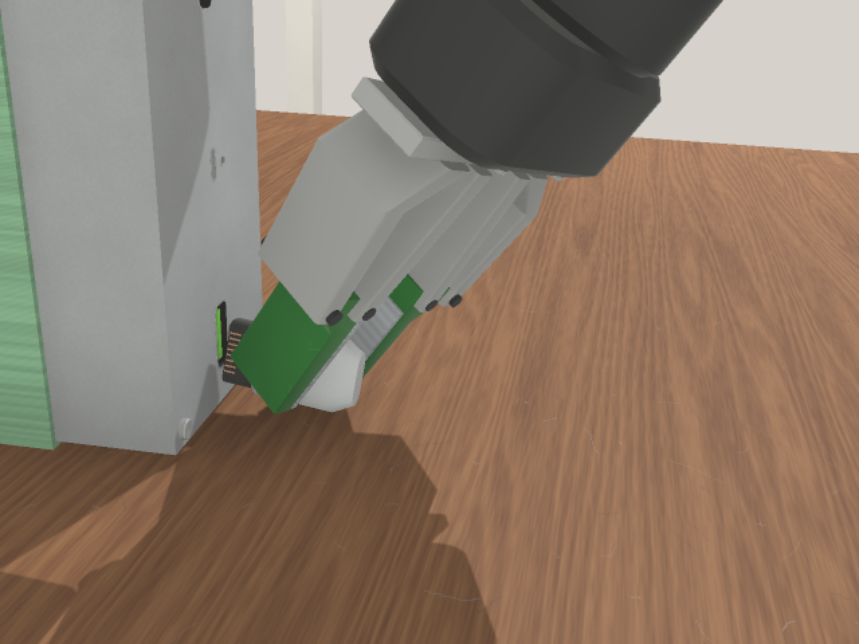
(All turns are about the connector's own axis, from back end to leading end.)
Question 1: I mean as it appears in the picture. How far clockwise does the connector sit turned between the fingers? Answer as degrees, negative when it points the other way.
3
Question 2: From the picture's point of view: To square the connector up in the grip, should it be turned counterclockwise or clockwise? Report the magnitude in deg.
Counterclockwise, 3°
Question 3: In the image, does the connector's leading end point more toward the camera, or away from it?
Away
